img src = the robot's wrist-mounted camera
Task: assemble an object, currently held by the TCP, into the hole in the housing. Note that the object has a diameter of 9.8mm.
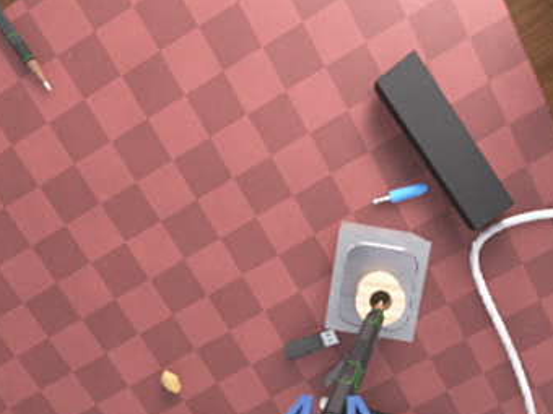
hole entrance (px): (380, 302)
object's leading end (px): (381, 302)
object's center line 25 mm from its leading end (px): (375, 317)
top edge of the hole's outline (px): (380, 290)
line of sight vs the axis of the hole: 10°

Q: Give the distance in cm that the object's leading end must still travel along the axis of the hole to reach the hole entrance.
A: Hard to tell from nearly end-on: probably 0.00 to 1.40 cm. A side view would settle it.
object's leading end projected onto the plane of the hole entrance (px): (380, 299)
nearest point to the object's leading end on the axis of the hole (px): (381, 304)

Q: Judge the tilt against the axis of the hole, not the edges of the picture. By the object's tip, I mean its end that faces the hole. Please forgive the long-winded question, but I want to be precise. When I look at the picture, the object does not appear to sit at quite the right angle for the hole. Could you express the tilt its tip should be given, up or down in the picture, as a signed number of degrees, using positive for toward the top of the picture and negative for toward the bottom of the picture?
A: -9°

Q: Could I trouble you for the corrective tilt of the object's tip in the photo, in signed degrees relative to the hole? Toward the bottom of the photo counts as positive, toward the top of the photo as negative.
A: +9°

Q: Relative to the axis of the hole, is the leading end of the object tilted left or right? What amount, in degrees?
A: 10° right

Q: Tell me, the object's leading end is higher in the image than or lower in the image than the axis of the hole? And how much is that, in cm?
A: 0.15 cm higher
